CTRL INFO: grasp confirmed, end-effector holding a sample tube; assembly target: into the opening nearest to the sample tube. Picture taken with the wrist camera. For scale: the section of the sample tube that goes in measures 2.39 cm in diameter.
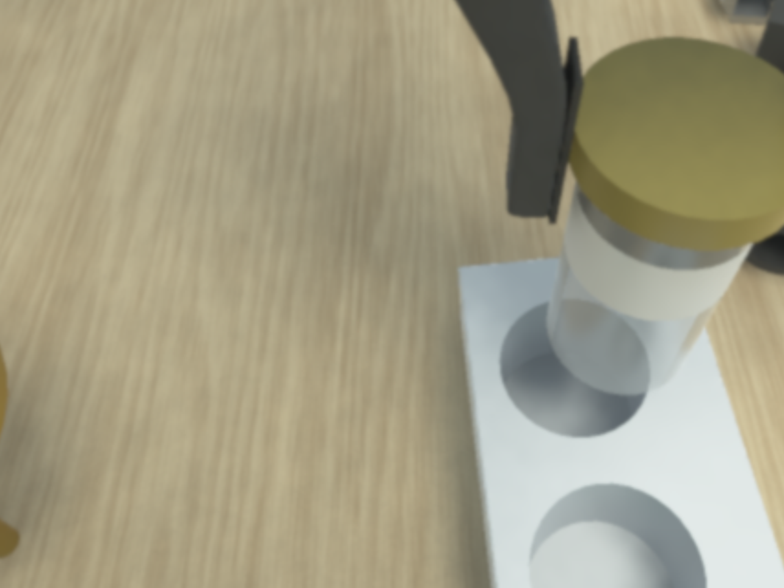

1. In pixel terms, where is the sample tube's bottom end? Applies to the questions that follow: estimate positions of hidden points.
[616, 330]
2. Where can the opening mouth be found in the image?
[574, 364]
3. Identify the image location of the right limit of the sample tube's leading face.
[680, 348]
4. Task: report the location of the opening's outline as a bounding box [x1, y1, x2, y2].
[499, 299, 649, 437]
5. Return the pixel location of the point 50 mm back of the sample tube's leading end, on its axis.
[689, 135]
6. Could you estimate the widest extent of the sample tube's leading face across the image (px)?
131 px
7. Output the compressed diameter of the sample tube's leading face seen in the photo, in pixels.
110 px
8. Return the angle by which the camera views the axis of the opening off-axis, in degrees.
25.7°
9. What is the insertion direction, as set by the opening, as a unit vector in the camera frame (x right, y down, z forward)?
[0.05, 0.61, 0.79]
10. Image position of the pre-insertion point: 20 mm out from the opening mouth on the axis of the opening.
[584, 311]
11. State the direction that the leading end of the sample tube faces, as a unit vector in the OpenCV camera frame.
[0.01, 0.61, 0.79]
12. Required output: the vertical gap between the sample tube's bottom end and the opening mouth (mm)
12.5 mm
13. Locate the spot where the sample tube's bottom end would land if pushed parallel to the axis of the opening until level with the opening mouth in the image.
[607, 362]
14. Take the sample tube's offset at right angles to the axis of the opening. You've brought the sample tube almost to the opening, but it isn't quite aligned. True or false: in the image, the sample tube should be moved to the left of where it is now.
True
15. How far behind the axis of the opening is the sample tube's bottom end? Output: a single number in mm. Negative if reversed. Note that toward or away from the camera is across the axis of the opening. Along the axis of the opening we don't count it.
2.3
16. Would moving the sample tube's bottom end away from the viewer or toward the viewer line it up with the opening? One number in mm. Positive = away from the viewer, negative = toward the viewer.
-2.3
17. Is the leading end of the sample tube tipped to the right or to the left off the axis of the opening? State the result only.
left
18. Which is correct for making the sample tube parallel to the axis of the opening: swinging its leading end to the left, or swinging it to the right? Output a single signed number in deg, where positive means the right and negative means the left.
2.4
